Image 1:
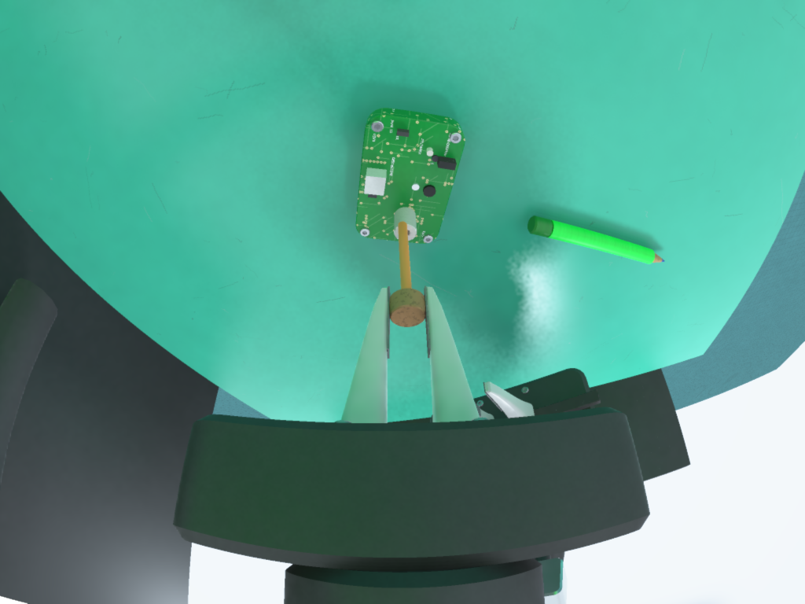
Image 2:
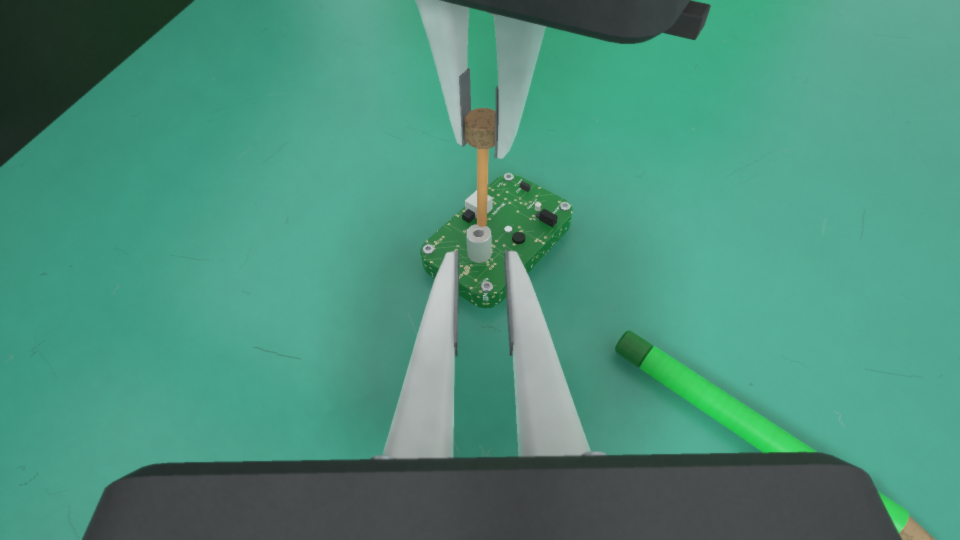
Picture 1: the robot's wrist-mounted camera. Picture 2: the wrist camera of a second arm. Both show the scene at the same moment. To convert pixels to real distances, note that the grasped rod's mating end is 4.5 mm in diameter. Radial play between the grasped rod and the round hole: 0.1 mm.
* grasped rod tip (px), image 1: [402, 225]
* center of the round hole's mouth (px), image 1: [405, 233]
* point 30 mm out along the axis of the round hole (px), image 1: [406, 276]
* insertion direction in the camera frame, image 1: [-0.02, -0.78, 0.63]
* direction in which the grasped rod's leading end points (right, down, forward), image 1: [-0.04, -0.77, 0.64]
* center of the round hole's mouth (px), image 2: [478, 232]
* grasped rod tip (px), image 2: [481, 223]
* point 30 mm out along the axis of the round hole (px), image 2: [476, 183]
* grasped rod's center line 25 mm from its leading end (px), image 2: [482, 182]
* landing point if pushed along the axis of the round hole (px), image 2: [481, 223]
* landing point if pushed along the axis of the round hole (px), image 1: [402, 224]
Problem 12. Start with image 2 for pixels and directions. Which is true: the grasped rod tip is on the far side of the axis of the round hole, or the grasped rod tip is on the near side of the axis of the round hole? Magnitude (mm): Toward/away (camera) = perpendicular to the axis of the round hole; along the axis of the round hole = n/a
far side, 5.5 mm
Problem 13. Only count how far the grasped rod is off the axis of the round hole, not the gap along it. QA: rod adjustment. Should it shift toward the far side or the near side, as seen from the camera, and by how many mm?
Near side, 5.5 mm
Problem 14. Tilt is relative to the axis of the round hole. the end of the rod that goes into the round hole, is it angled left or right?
left
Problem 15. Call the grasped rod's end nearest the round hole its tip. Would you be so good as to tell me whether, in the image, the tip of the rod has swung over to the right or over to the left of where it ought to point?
It has swung 2° over to the left.
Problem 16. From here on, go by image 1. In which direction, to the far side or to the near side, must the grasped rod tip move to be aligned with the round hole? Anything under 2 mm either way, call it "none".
far side
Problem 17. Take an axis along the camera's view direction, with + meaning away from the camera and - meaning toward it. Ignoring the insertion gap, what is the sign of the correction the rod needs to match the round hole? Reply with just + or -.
+
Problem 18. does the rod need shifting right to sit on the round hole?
yes
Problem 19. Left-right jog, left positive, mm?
-1.3 mm
